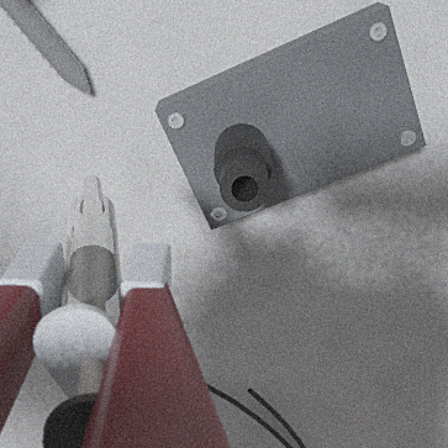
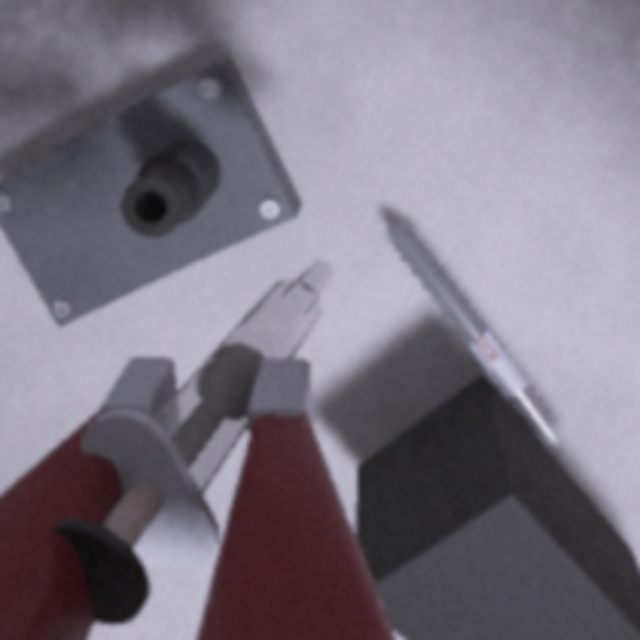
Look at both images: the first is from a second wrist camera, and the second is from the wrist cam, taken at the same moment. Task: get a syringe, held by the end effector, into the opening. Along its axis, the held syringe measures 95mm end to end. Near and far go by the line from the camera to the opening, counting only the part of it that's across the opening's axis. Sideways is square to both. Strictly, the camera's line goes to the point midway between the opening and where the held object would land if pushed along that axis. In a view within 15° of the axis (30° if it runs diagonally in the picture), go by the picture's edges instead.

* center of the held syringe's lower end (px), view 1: (91, 183)
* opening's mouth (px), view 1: (244, 188)
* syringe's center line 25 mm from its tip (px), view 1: (92, 221)
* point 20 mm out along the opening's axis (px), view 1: (247, 215)
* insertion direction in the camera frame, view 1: [0.01, -0.50, 0.87]
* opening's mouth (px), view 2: (150, 207)
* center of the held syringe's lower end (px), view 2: (321, 270)
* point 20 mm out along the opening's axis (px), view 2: (125, 232)
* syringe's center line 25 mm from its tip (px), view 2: (285, 316)
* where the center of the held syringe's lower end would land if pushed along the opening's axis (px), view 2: (327, 241)
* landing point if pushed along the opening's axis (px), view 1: (105, 158)
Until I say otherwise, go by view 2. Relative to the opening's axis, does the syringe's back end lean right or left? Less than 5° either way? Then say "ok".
left
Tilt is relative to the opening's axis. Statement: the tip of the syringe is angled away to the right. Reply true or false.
true
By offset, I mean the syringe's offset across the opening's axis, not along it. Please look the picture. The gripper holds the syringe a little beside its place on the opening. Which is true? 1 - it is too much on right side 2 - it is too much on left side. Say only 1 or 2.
1
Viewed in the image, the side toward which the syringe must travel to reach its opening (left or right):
Left
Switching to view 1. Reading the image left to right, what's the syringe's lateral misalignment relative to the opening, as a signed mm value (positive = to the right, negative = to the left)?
-40.8 mm
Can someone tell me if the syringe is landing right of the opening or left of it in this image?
It's landing left of it.
